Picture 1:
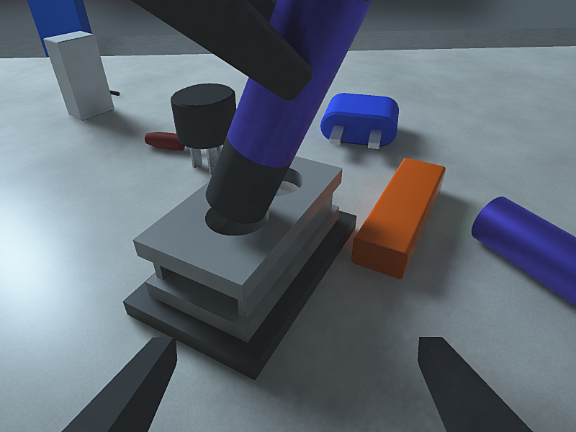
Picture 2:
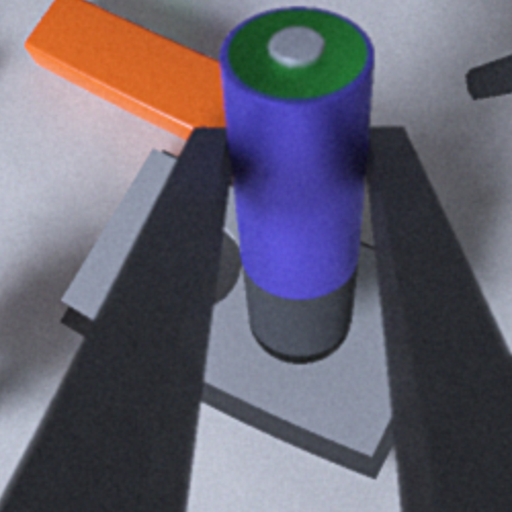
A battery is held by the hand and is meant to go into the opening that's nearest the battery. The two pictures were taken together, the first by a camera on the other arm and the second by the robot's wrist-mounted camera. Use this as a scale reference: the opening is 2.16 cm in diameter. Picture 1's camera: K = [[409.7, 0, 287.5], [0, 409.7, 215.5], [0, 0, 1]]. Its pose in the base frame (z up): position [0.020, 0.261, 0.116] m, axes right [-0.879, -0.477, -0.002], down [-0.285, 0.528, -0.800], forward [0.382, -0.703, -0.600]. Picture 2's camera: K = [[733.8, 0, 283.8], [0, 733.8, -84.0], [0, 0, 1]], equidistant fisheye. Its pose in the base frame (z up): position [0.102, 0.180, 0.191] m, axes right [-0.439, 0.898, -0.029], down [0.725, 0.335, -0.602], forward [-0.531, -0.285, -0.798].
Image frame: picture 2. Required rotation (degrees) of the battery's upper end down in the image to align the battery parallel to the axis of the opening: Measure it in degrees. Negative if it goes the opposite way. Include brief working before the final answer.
Lower end at x=300, y=311
50 mm back along its center line: x=298, y=150
If it were straight, that would be at x=297, y=273
The difference has a component of 130.8 px up in the image
At about 6.57 px/mm, that's 130.8 / 6.57 = 19.9 mm
Its upper end leans asin(19.9 / 50) = 23° that way, so its lower end points down in the image
Answer: +23

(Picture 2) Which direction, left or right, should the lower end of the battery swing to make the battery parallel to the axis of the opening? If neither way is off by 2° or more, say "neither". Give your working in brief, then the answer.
Lower end at x=300, y=311
50 mm back along its center line: x=298, y=150
If it were straight, that would be at x=297, y=273
The difference has a component of 1.7 px right
At about 6.96 px/mm, that's 1.7 / 6.96 = 0.2 mm
Its upper end leans asin(0.2 / 50) = 0° that way
Answer: neither
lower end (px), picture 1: x=236, y=202
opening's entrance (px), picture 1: x=237, y=215
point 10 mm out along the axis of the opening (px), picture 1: x=234, y=190
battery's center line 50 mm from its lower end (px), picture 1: x=298, y=61
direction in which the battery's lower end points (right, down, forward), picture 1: [-0.40, 0.72, 0.57]
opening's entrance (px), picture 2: x=300, y=314
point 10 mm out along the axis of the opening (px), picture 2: x=300, y=309
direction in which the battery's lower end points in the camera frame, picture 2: [0.02, 0.87, 0.49]
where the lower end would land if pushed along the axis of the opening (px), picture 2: x=300, y=314
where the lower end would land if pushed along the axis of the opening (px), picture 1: x=237, y=215

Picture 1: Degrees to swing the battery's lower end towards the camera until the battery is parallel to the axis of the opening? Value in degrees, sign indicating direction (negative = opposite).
+5

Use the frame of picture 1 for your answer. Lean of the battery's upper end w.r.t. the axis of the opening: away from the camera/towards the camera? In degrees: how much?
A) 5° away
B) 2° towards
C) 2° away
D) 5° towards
D
